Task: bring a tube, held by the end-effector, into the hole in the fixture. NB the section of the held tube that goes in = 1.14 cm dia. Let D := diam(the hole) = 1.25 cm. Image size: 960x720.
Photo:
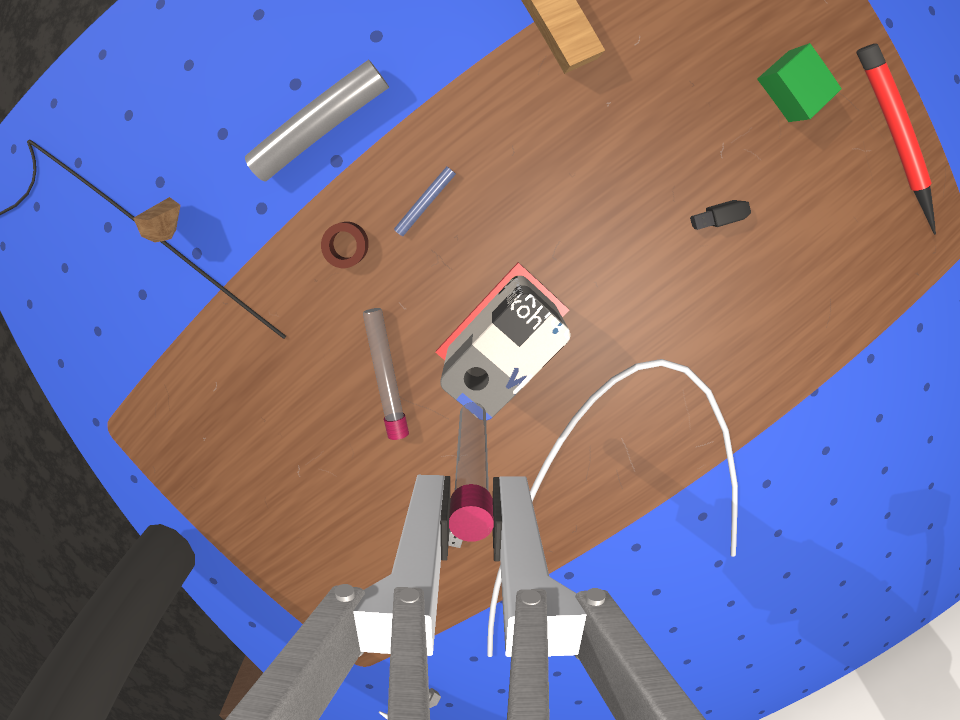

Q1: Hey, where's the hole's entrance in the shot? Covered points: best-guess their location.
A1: [476, 378]

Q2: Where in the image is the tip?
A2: [472, 413]

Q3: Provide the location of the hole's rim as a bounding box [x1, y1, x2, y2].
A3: [463, 367, 488, 390]

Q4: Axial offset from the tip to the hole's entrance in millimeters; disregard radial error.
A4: 35.0 mm

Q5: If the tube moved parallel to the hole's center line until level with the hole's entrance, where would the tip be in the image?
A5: [474, 384]

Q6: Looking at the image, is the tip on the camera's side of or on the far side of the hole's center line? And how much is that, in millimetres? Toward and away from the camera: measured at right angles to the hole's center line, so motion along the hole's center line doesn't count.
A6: 2.8 mm to the far side

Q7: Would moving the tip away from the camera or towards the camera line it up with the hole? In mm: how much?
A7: 2.8 mm towards

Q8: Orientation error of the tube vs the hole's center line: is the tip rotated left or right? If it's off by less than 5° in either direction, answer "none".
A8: none

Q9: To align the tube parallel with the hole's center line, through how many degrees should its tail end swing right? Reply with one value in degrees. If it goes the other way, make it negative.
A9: -1
